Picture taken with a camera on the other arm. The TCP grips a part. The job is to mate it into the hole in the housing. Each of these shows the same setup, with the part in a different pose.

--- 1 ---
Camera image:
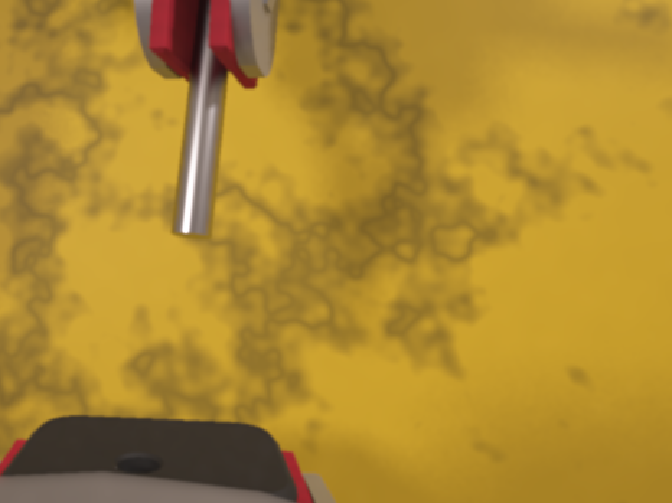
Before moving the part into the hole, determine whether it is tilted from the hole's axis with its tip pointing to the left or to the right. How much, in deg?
3 deg left

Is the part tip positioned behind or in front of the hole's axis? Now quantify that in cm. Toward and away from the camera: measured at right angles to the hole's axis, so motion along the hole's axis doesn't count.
0.11 cm in front

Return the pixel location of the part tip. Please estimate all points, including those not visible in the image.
[191, 235]

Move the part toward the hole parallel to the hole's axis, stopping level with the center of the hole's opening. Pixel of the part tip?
[177, 467]

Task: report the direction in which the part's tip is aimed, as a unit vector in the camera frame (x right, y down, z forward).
[-0.10, 0.97, -0.22]

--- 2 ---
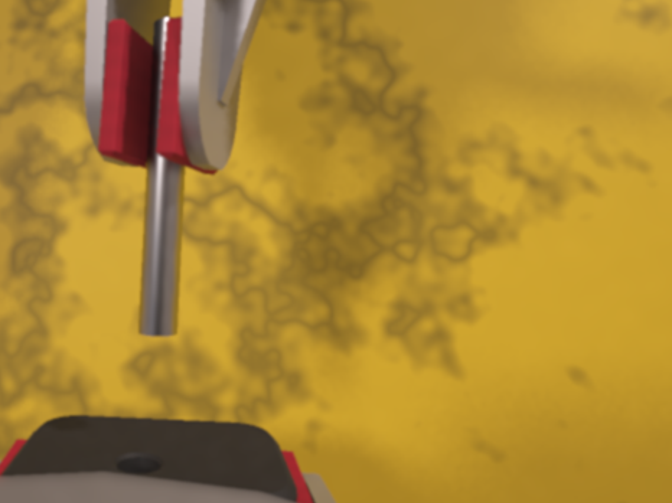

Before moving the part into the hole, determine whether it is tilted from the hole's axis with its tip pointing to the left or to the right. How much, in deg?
1 deg right

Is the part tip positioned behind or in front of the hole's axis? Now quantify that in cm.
0.29 cm behind

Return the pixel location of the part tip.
[157, 332]

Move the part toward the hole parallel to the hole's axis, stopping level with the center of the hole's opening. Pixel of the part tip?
[150, 453]

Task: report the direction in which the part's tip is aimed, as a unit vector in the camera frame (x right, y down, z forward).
[-0.04, 1.00, -0.05]

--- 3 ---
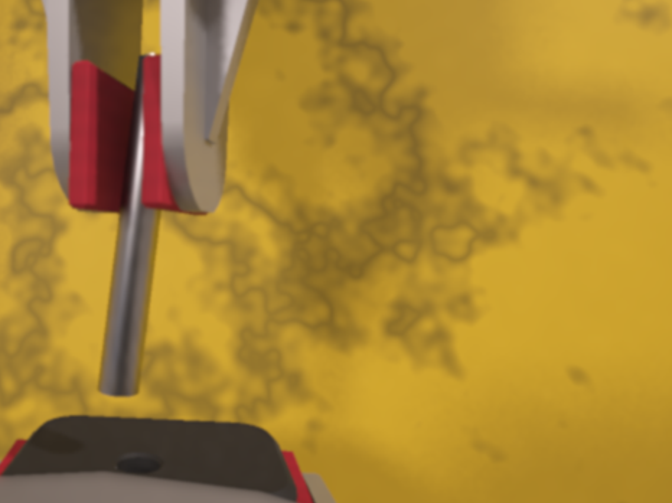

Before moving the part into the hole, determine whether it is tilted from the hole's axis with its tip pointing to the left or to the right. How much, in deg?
3 deg left

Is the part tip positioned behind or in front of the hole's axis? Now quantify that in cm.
0.08 cm in front

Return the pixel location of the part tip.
[118, 390]

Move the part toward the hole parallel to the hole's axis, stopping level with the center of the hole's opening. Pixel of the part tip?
[113, 465]

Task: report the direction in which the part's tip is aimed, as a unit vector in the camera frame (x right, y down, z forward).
[-0.12, 0.99, -0.04]

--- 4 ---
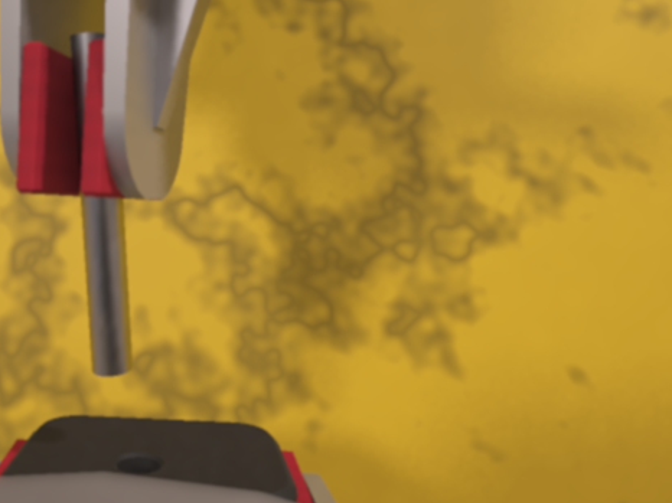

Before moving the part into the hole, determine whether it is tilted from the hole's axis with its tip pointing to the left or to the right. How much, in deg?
7 deg right

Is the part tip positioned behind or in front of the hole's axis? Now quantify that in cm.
0.15 cm behind

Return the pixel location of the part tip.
[112, 368]

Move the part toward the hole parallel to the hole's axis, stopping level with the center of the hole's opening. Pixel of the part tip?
[106, 457]

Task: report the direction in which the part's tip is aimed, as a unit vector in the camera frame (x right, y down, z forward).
[0.04, 0.99, 0.11]

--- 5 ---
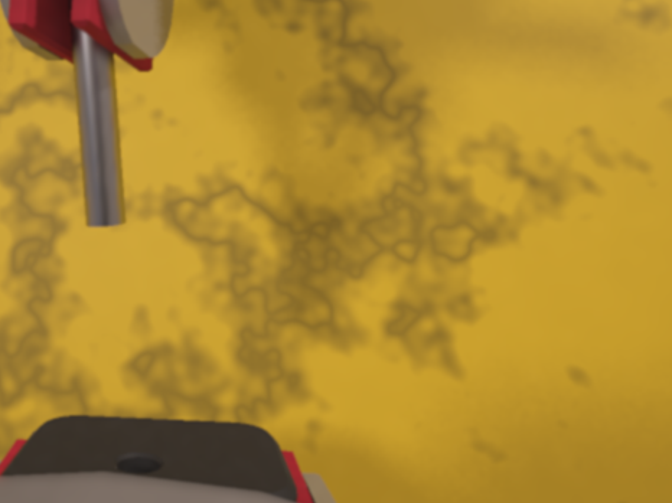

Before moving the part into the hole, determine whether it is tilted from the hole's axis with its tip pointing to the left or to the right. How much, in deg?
8 deg right

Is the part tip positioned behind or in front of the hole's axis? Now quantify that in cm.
0.28 cm behind

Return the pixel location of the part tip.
[106, 223]

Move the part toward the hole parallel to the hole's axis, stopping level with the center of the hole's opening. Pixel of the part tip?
[90, 453]

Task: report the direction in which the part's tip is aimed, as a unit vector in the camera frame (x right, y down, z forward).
[0.06, 0.99, 0.10]

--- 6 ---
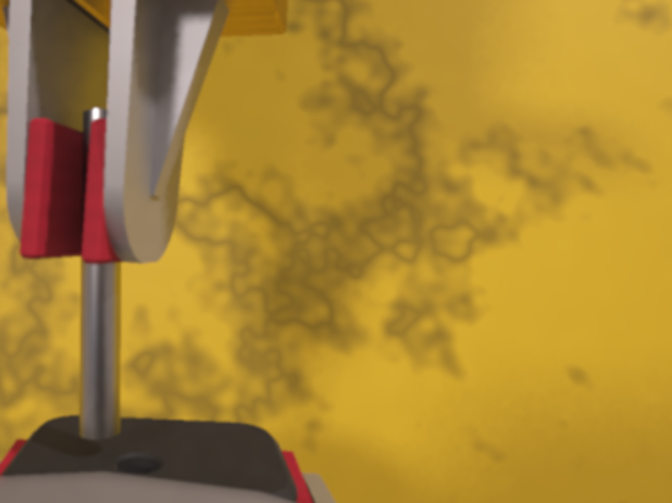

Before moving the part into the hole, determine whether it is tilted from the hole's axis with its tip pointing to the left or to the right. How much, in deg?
4 deg right

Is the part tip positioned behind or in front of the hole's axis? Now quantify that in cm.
0.22 cm behind

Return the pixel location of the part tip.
[99, 432]

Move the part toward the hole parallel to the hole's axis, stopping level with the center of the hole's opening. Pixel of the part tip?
[98, 454]

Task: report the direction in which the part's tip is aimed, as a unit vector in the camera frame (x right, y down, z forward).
[0.01, 1.00, -0.08]

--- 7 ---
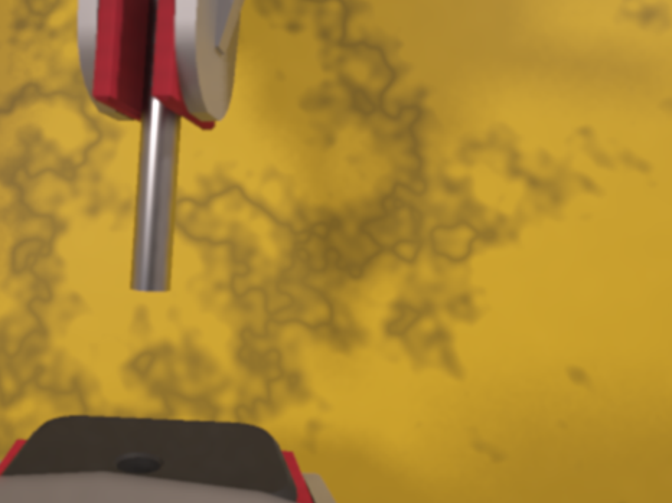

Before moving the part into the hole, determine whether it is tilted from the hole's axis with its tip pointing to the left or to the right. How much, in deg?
0 deg

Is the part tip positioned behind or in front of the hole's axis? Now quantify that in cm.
0.00 cm

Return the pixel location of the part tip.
[150, 289]

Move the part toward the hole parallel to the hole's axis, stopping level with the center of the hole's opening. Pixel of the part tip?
[138, 462]

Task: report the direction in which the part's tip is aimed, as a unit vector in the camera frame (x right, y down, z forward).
[-0.06, 1.00, -0.06]

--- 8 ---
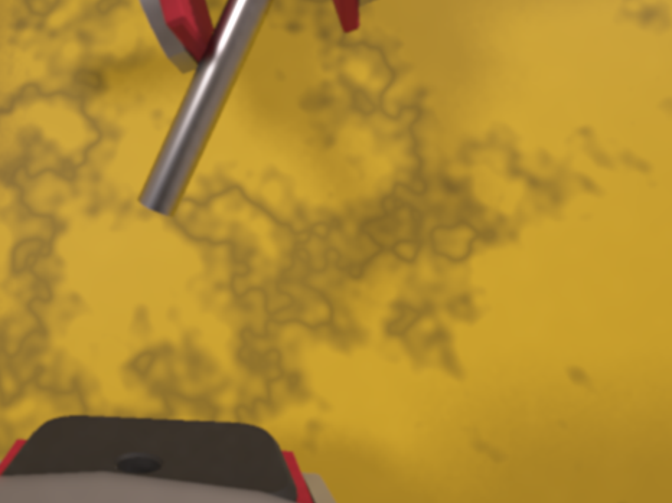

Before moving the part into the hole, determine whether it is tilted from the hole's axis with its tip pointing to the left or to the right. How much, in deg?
20 deg left

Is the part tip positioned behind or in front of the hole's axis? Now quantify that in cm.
0.00 cm

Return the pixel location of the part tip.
[155, 207]

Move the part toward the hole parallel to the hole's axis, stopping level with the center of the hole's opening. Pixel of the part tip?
[139, 462]

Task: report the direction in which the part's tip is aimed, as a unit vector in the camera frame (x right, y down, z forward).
[-0.42, 0.90, 0.13]
